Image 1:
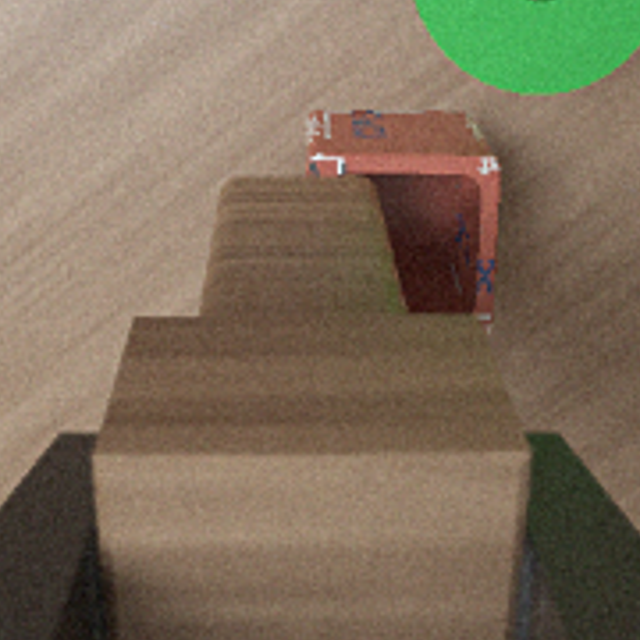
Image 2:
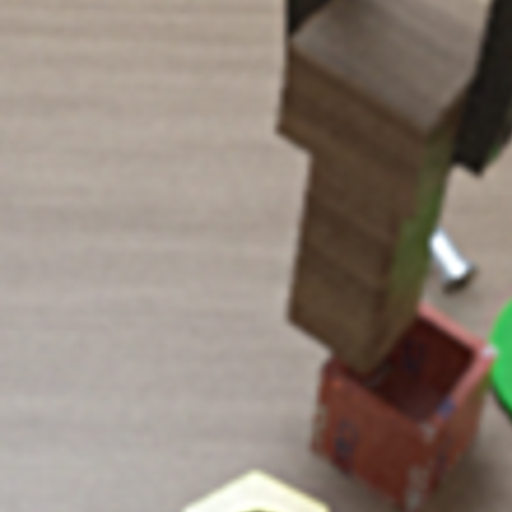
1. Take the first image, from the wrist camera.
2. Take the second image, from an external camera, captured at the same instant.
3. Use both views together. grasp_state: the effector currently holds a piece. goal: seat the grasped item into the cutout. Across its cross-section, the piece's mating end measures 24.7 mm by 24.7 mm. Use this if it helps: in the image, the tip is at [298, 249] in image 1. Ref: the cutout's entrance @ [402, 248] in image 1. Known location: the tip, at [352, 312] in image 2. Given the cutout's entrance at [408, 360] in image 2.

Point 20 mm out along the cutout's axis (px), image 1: [411, 290]
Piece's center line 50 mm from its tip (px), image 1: [302, 374]
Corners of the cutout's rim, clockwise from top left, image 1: [324, 172], [482, 173], [475, 321], [324, 320]
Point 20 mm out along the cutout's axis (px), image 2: [417, 314]
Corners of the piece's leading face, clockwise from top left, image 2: [340, 251], [422, 305], [365, 375], [282, 318]
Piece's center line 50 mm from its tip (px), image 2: [375, 191]
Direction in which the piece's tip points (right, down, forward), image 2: [-0.08, 0.67, 0.74]
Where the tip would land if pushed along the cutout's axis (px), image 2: [351, 319]
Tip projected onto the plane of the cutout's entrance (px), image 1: [298, 243]
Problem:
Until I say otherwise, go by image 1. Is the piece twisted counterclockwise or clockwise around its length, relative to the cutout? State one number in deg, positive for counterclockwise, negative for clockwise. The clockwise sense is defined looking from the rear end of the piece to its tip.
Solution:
0.0
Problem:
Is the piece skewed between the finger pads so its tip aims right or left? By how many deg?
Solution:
Left, 1.1°
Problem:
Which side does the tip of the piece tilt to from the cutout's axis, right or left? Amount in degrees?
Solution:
Left, 1.1°
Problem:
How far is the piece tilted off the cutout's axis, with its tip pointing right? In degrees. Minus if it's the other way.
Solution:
-1.1
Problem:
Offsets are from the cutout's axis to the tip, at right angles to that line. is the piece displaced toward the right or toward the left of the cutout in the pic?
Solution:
toward the left
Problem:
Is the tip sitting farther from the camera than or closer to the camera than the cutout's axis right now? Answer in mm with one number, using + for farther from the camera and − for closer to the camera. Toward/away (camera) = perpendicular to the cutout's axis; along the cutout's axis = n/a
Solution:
-2.6
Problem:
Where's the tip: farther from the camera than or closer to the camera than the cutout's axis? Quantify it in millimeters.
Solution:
Closer, 2.6 mm
